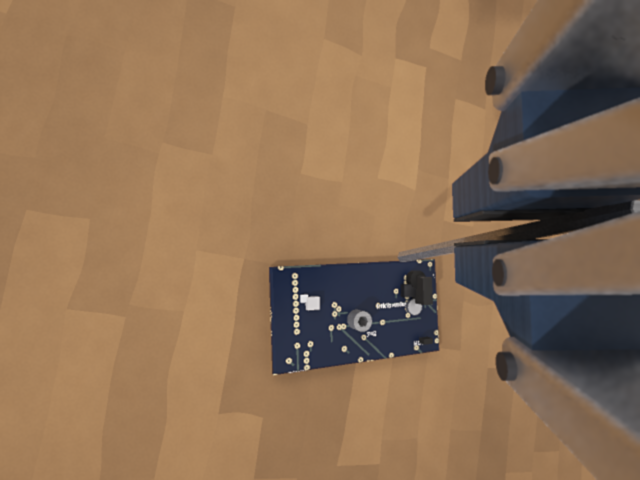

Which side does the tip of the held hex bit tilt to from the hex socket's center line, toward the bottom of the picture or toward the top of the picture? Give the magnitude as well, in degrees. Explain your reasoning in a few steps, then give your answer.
Tip at x=401, y=257
50 mm back along its center line: x=518, y=233
If it were straight, that would be at x=516, y=256
The difference has a component of 23.3 px toward the top of the picture
At about 4.16 px/mm, that's 23.3 / 4.16 = 5.6 mm
Its back end leans asin(5.6 / 50) = 6° that way, so its tip points toward the bottom of the picture
=> down, 6°
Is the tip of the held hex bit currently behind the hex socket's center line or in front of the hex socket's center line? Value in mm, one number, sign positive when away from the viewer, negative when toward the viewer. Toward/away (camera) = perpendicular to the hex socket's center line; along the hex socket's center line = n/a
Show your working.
Tip at x=401, y=257, hex socket at x=362, y=321
Gap along the axis ≈ 12.5 mm
Pushed straight in, it lands at x=384, y=257
Its miss has a component of 12.2 px away from the viewer
Scale that way ≈ 2.32 px/mm
Offset = 12.2 / 2.32 = 5.3 mm
=> 5.3
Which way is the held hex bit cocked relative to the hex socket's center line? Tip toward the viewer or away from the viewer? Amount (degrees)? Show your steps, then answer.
Tip at x=401, y=257
50 mm back along its center line: x=518, y=233
If it were straight, that would be at x=516, y=256
The difference has a component of 0.6 px away from the viewer
At about 3.26 px/mm, that's 0.6 / 3.26 = 0.2 mm
Its back end leans asin(0.2 / 50) = 0° that way
=> 0°
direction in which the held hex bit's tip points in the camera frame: [-0.36, 0.15, 0.92]
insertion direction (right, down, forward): [-0.34, 0.04, 0.94]
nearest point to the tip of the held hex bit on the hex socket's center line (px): x=379, y=327
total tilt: 6°
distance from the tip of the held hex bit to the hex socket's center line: 26.1 mm
